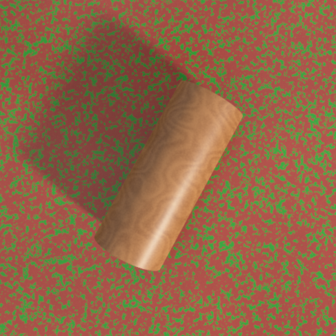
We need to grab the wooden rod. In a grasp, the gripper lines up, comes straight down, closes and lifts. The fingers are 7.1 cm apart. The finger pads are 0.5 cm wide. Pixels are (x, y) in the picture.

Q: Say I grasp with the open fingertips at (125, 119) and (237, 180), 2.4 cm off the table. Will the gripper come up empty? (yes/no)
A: no
